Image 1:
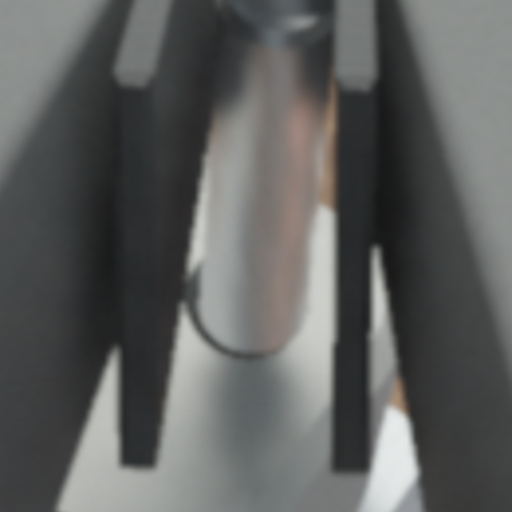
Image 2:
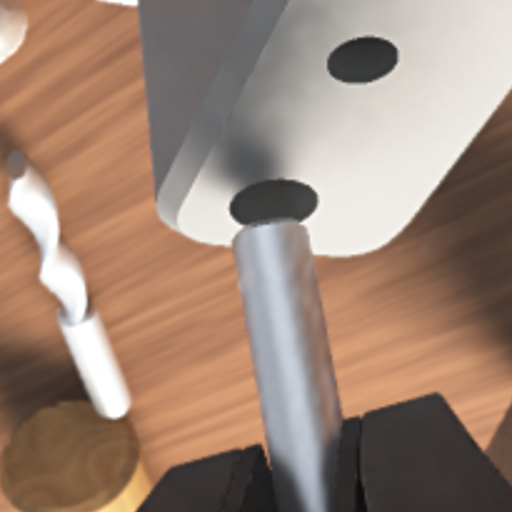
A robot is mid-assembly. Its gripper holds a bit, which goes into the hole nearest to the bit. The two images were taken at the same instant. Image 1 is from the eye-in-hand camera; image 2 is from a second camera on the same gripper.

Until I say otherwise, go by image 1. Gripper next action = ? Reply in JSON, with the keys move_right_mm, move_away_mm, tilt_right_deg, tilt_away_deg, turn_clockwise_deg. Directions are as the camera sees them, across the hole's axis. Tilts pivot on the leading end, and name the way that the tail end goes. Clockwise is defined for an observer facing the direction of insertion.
{"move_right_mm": -0.5, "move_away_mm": 3.1, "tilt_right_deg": 1, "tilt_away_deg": -15, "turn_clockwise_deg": 0}
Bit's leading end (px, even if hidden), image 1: x=252, y=314
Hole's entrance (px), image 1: x=247, y=298
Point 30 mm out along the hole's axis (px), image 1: x=265, y=101
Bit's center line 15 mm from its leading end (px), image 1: x=264, y=170
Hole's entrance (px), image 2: x=274, y=205
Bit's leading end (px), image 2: x=268, y=228
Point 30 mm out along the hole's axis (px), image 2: x=312, y=481
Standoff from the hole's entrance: 4.6 mm
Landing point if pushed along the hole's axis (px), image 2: x=262, y=189
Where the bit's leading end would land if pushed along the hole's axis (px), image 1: x=250, y=339
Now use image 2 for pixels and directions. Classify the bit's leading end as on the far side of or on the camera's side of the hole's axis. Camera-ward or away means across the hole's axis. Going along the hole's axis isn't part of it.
Camera's side
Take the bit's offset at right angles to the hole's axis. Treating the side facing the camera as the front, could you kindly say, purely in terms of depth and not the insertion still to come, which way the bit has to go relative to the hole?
Toward the back
